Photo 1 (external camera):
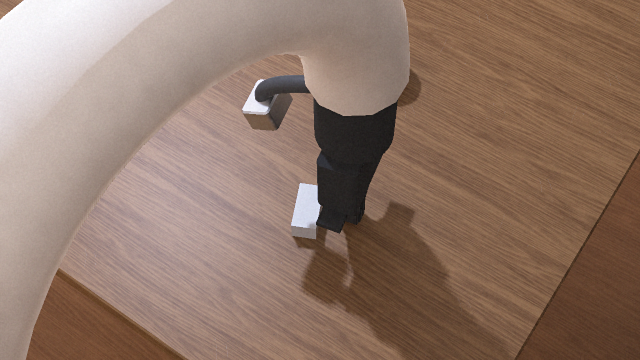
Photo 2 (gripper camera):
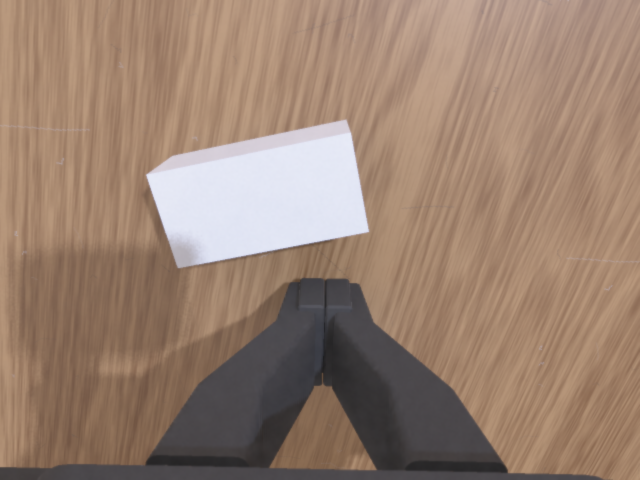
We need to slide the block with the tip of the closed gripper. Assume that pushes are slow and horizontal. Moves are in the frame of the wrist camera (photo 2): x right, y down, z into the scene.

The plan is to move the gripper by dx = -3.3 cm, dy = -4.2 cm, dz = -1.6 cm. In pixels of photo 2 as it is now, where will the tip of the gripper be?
[190, 156]

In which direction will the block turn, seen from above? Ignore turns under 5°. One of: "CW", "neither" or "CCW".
CW

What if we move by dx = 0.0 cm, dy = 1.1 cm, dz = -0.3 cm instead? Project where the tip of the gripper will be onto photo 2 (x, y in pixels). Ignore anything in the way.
[323, 357]

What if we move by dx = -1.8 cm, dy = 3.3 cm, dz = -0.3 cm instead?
[258, 438]
